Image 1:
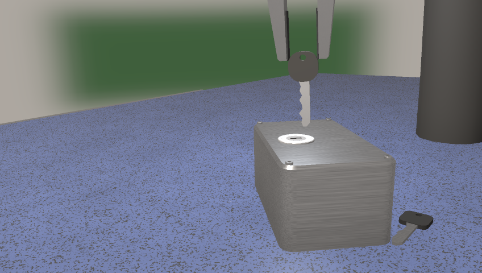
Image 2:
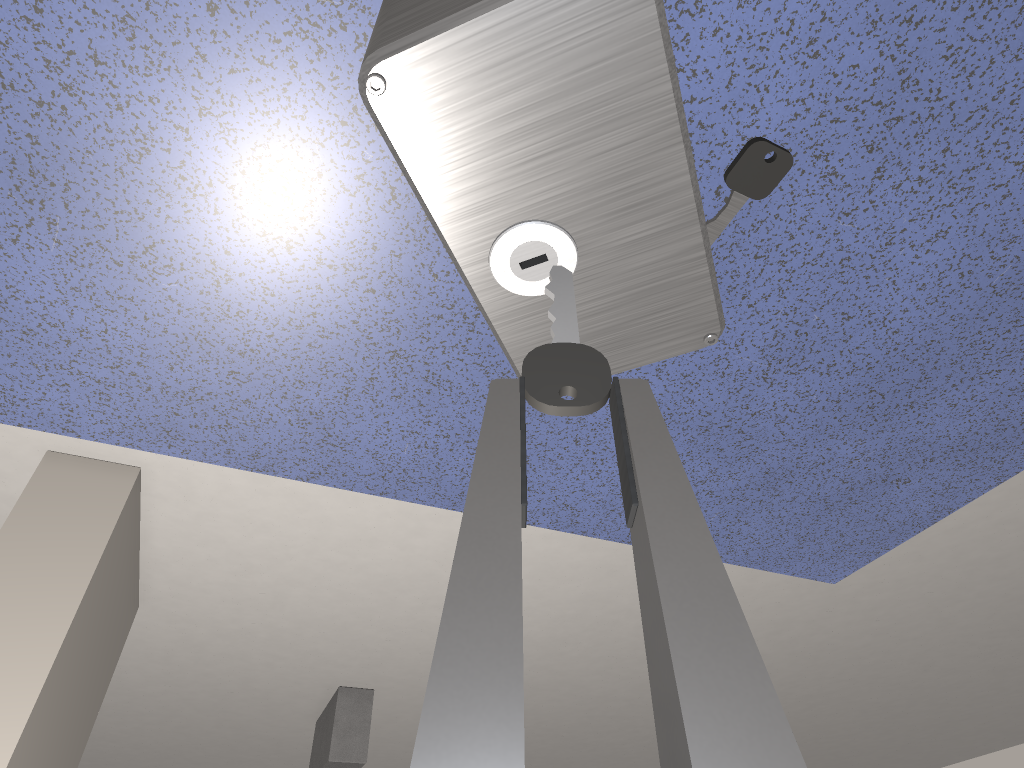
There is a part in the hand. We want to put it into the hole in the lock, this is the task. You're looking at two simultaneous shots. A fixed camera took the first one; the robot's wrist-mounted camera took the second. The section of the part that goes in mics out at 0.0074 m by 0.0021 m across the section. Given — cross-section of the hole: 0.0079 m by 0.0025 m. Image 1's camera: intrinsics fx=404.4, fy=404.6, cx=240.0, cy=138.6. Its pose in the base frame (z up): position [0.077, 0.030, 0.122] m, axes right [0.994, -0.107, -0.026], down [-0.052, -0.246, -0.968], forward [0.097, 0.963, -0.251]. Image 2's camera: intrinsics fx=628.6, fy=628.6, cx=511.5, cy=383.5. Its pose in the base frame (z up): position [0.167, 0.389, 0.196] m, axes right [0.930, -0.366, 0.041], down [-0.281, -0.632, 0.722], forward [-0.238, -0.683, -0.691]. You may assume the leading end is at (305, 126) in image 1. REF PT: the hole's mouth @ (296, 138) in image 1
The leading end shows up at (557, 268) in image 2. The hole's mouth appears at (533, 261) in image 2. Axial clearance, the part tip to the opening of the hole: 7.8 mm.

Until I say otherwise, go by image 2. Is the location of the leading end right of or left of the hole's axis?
Right
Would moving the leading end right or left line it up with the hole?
Left
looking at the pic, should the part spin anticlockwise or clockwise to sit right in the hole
anticlockwise
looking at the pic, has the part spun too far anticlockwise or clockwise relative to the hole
clockwise
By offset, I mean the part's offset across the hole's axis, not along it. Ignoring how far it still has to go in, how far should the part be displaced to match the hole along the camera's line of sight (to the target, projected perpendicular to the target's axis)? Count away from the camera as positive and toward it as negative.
+2 mm
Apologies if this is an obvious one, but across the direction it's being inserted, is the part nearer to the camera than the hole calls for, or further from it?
nearer
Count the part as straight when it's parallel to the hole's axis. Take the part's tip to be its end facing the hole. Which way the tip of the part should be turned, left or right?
It should be turned to the left.
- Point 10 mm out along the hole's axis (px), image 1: (296, 123)
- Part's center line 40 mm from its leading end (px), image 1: (303, 66)
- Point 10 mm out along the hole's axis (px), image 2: (536, 283)
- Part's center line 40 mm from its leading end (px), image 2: (566, 378)
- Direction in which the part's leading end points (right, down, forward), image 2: [0.00, -0.73, 0.69]
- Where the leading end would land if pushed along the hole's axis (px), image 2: (554, 251)
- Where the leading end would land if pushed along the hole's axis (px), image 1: (304, 137)
